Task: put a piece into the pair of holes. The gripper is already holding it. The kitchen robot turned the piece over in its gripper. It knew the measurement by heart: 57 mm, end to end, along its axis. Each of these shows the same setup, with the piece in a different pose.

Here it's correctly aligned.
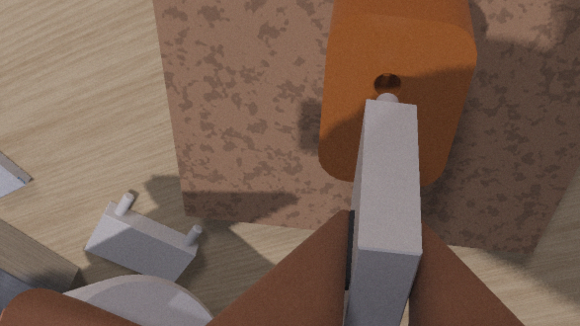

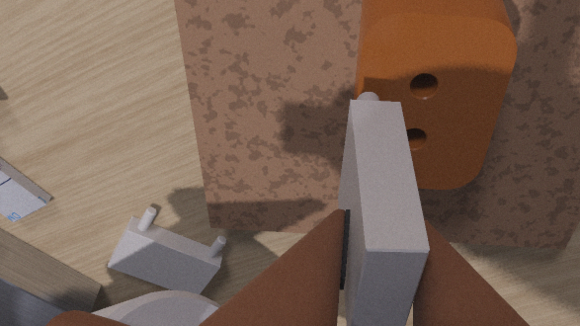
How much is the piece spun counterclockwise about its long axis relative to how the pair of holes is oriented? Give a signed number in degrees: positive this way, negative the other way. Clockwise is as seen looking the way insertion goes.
-2
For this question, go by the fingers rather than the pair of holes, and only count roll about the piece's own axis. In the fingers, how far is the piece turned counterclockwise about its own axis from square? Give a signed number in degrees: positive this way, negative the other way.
0
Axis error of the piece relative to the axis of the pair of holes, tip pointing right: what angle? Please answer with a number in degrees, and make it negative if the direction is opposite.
-5
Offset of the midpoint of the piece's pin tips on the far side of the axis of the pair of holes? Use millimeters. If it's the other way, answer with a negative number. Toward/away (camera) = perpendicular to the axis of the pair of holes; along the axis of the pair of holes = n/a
0.6
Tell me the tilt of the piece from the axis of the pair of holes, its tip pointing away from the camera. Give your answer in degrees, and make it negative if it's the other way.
-1

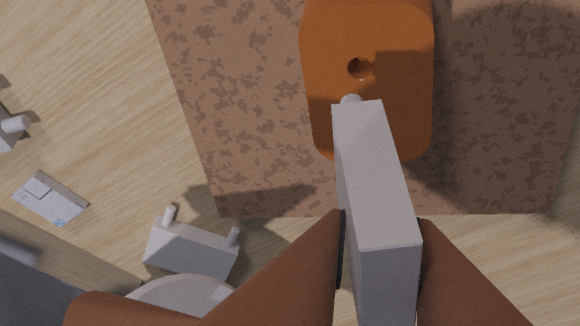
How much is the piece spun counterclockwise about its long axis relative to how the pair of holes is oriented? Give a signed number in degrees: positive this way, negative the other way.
-3
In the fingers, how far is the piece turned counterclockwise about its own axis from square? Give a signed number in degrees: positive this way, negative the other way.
8
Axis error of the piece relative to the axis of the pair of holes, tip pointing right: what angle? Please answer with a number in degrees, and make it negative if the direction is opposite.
-11
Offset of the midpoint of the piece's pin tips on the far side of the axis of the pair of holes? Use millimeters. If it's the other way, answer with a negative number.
-5.1
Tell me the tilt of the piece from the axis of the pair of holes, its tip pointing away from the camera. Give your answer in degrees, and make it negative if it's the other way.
1

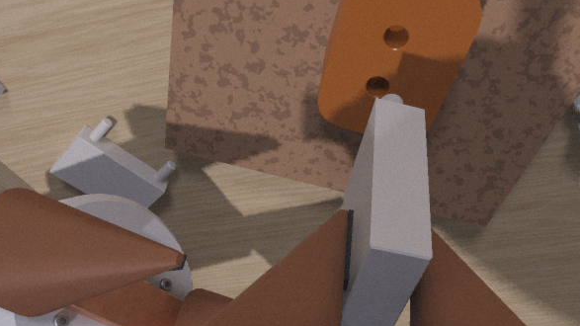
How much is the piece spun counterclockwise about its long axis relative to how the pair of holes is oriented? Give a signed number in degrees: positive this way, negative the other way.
2
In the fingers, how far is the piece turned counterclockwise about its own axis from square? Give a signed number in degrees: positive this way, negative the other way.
-8
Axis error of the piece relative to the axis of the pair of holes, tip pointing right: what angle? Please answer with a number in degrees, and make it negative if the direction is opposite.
0
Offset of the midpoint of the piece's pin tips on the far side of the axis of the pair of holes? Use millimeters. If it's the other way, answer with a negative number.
1.9
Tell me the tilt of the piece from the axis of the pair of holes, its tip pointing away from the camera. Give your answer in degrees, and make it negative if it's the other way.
0

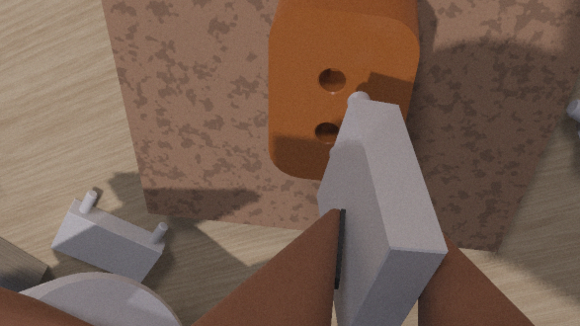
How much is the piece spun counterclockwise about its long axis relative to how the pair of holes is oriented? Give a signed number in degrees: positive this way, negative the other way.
-11
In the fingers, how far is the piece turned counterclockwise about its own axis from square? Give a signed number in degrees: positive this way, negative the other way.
-11
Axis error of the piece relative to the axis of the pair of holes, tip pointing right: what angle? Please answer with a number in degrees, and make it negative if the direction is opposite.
-12
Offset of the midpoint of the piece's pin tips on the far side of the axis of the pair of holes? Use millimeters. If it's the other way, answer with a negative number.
0.2

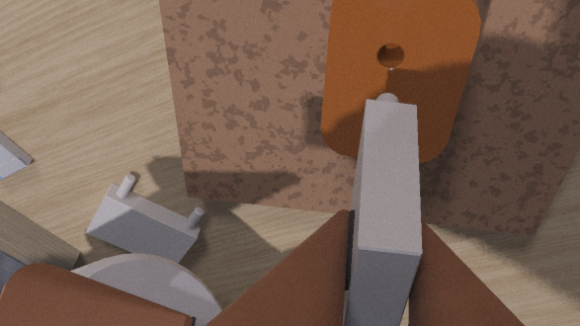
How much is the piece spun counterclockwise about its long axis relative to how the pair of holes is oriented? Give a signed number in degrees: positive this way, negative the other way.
0
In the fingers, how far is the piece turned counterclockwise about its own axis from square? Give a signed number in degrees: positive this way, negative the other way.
0
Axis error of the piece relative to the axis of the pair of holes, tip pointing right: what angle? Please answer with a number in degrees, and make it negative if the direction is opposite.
0
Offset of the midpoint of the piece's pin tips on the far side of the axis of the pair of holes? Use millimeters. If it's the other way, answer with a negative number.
5.4
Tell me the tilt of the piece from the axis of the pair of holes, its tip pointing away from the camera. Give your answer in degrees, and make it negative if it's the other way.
0

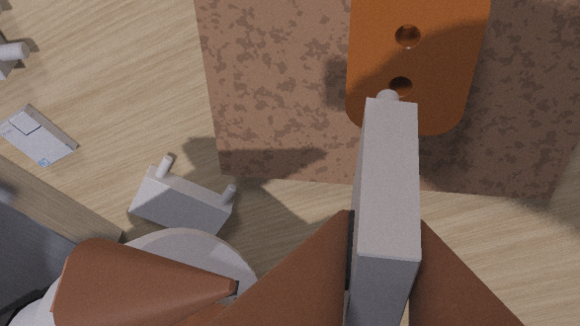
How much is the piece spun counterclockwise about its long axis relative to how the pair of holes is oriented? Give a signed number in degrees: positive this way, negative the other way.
-3
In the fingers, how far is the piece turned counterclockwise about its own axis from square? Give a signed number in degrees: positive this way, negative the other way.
0
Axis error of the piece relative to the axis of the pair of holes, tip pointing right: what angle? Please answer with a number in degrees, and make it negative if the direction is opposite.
0
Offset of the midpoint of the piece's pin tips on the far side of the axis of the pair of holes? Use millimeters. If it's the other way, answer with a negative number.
-0.8
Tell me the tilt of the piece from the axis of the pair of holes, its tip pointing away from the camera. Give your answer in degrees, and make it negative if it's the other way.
0

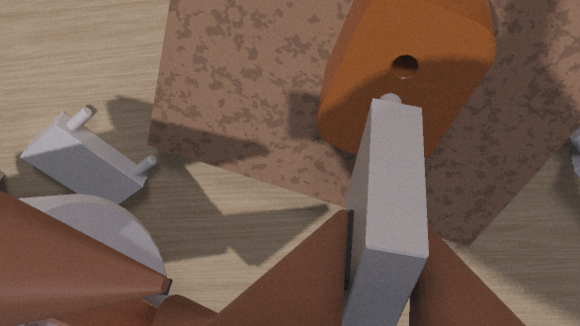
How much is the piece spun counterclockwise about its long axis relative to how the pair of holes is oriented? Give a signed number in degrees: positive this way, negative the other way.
11
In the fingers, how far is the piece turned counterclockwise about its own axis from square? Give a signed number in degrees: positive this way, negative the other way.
-5
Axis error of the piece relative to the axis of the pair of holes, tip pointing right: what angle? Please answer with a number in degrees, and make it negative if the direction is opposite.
-1
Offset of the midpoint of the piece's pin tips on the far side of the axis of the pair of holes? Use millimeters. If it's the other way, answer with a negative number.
-0.8
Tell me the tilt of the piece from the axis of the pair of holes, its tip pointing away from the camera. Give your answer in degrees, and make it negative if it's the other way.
2
